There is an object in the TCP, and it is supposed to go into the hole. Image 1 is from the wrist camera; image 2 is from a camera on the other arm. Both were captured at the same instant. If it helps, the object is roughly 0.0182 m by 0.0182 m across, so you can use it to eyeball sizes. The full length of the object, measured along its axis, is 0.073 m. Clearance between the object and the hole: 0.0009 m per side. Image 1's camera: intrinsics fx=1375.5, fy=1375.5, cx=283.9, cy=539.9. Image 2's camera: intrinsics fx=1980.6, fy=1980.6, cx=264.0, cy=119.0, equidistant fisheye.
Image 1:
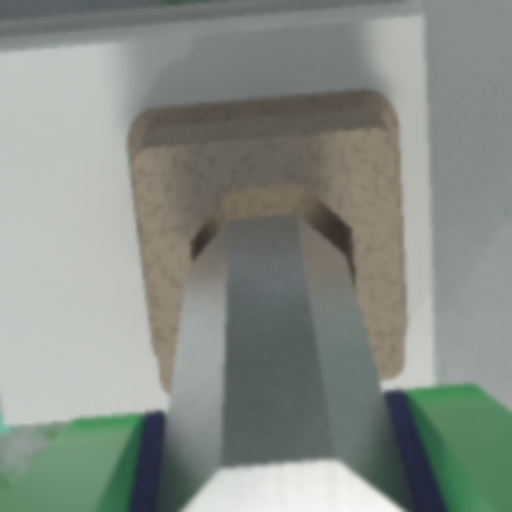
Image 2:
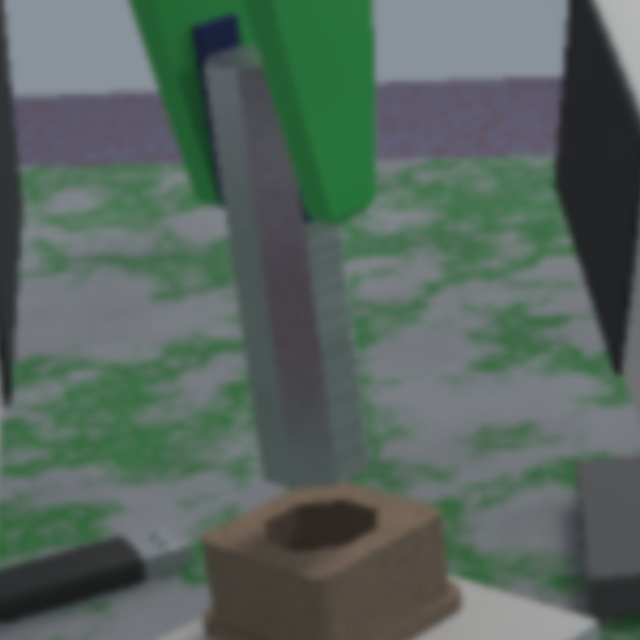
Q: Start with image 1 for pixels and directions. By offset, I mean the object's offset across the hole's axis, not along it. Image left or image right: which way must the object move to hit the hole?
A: Image right
